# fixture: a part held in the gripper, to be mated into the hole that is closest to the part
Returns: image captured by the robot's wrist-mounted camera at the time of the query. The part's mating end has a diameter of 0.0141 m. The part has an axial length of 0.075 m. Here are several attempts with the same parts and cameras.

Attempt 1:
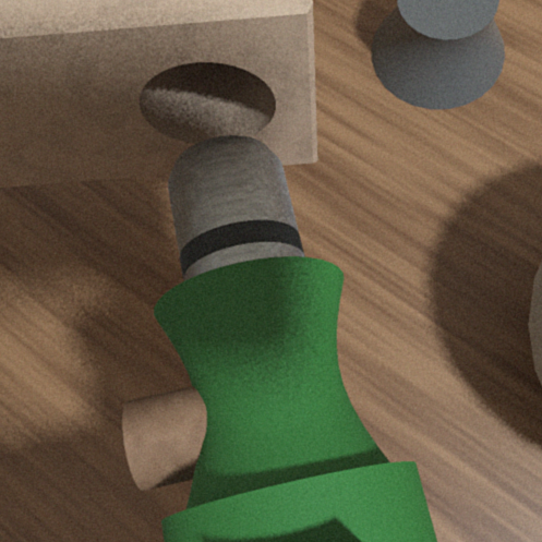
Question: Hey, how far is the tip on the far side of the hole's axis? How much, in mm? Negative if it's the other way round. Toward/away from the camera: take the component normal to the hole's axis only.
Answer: 4
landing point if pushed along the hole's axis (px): (222,128)

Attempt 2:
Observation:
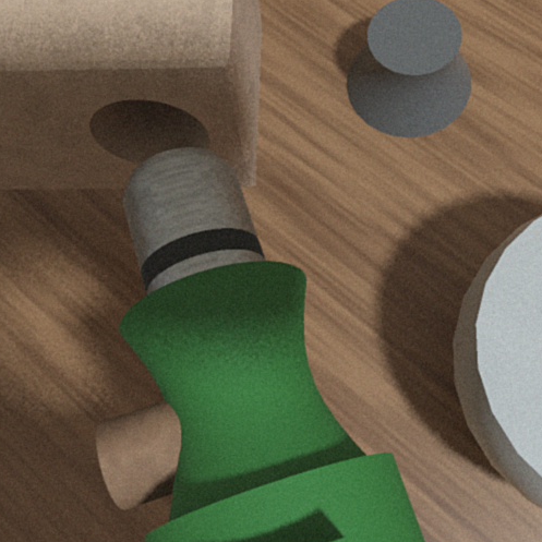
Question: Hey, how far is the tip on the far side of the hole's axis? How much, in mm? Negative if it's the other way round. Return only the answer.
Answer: -7
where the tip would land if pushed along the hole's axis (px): (183,108)

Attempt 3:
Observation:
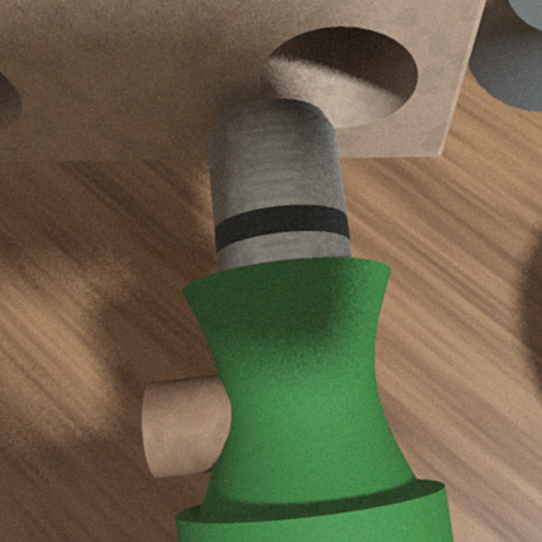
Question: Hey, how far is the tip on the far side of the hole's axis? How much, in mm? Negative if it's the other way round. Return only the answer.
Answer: 5
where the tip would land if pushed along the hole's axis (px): (270,113)

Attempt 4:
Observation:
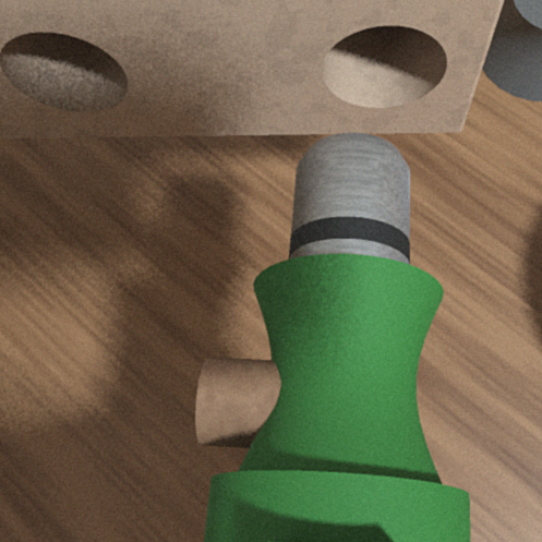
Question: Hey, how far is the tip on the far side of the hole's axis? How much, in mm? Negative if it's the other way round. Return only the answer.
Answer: 1
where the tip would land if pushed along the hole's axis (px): (351,77)

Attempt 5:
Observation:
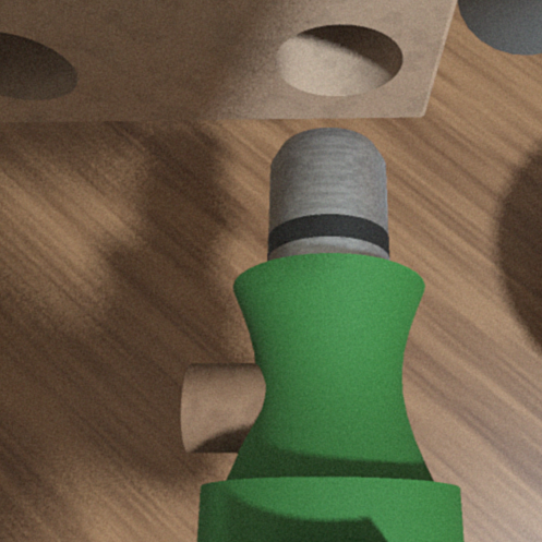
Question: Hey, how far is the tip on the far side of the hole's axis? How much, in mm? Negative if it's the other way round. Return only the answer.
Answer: 1
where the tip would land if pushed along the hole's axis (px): (327,68)

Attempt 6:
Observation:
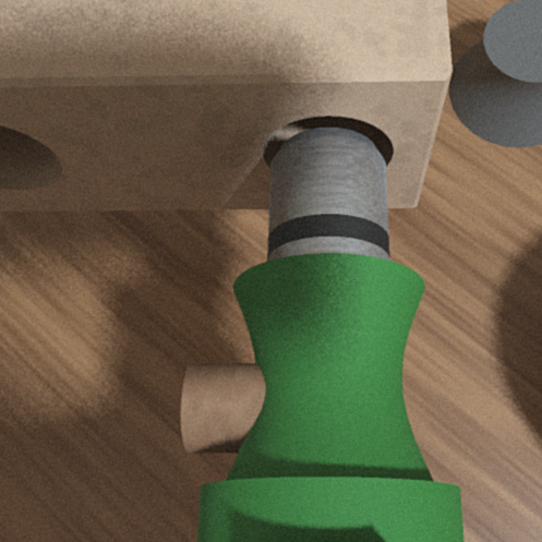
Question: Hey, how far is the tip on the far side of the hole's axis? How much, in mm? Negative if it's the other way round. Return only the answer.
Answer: 0
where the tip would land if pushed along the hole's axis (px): (327,154)

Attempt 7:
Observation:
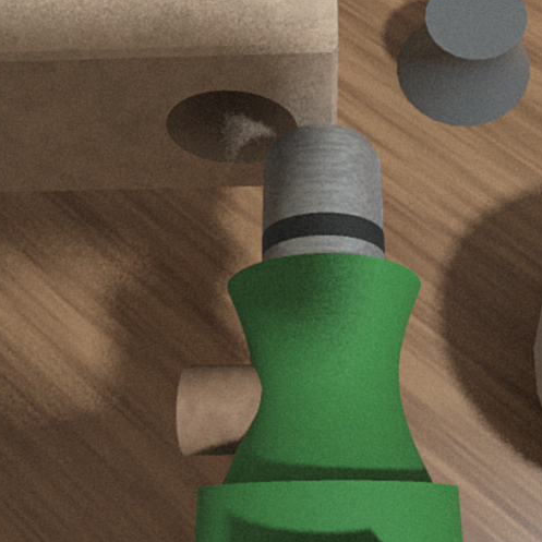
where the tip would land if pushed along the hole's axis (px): (321,130)

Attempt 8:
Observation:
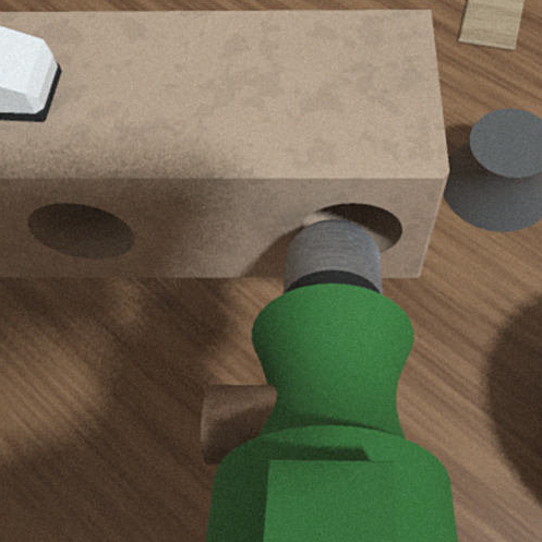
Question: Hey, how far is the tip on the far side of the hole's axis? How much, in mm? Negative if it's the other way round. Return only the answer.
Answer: 0
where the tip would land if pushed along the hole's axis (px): (332,231)
